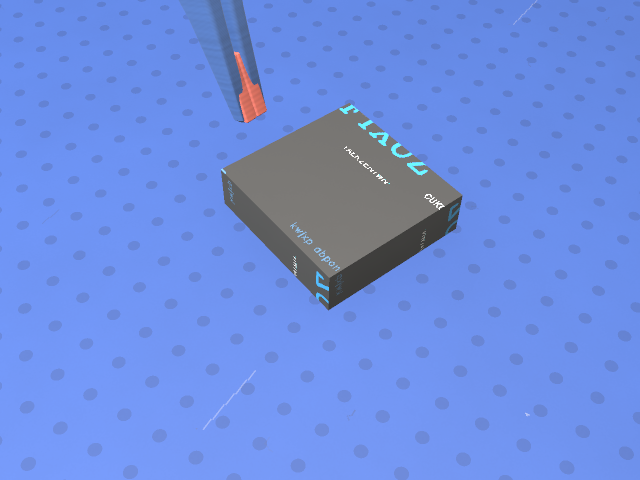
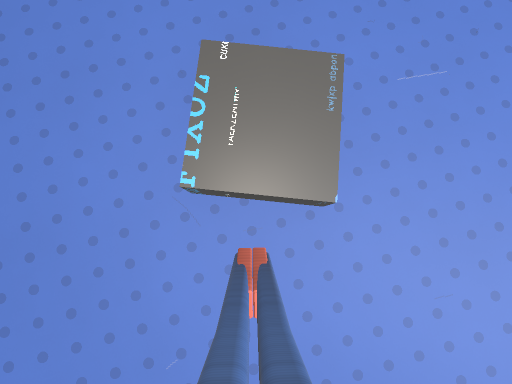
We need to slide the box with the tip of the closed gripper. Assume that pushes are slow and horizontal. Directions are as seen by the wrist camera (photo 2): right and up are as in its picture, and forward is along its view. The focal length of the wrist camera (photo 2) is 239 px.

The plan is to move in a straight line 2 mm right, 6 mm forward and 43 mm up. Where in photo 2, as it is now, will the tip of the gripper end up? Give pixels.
(256, 163)

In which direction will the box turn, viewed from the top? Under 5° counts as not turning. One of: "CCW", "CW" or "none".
none

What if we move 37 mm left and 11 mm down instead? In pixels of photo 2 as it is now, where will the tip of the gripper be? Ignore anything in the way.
(170, 282)

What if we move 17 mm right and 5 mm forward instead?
(288, 254)
